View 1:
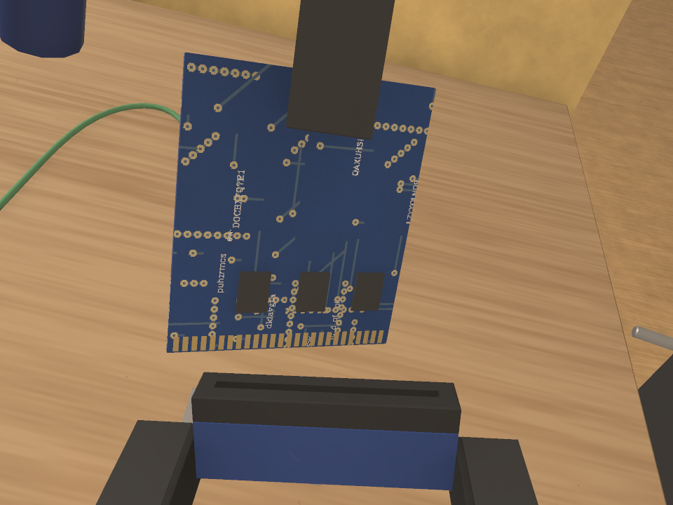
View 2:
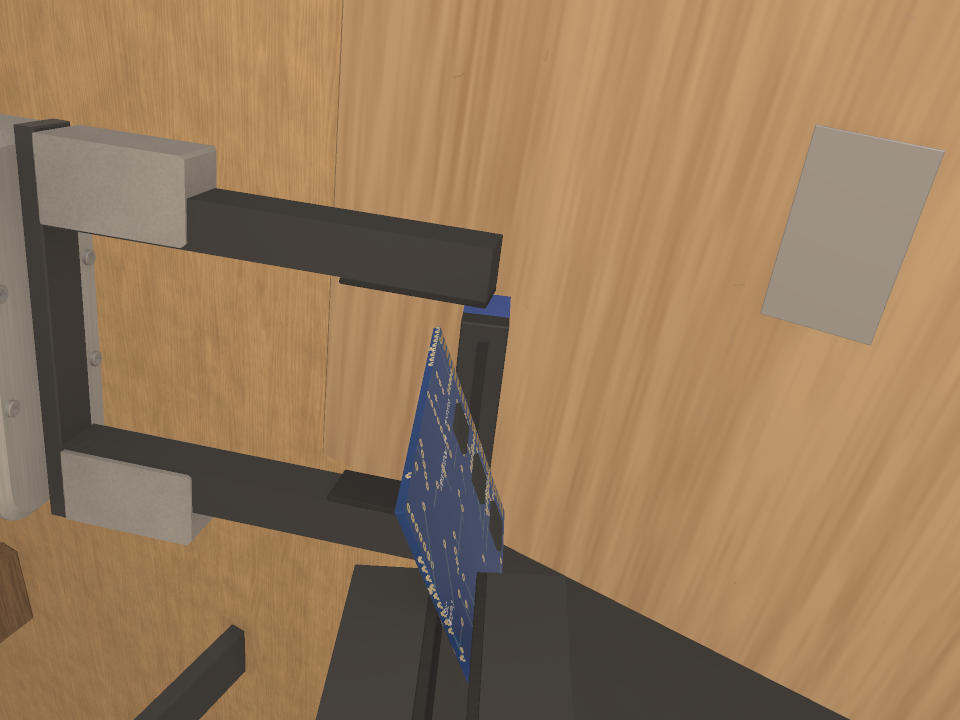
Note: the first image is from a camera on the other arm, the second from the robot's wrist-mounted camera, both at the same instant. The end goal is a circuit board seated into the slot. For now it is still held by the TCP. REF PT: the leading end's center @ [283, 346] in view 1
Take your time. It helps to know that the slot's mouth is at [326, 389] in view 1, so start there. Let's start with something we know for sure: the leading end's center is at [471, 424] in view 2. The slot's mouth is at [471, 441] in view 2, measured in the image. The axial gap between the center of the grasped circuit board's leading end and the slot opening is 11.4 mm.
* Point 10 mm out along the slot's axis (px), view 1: [327, 353]
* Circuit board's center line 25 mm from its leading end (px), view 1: [296, 248]
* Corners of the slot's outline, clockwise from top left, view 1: [216, 381], [438, 390], [440, 397], [213, 387]
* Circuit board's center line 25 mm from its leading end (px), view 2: [464, 491]
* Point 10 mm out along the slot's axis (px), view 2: [468, 461]
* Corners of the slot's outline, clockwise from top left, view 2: [477, 340], [488, 342], [465, 532], [454, 531]
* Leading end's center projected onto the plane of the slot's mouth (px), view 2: [474, 404]
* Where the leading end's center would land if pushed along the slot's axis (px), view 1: [283, 388]

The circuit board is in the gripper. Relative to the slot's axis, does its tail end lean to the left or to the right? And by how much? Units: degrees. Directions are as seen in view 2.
Right, 1°

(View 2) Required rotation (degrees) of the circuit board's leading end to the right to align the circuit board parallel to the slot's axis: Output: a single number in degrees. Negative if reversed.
1

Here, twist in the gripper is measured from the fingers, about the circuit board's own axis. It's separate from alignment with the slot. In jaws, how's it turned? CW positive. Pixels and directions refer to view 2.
-18°

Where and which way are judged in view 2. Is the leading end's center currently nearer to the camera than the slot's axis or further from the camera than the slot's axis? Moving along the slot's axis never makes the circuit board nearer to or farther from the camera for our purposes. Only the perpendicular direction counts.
Nearer

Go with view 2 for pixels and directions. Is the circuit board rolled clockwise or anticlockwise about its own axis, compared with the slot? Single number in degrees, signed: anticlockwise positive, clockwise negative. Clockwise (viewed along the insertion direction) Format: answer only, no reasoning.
22

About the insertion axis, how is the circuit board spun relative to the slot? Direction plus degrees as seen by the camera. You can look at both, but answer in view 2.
CCW 22°

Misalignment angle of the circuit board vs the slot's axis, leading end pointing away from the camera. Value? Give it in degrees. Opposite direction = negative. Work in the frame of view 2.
-7

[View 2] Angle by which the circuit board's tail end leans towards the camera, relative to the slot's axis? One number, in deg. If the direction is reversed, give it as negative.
-7
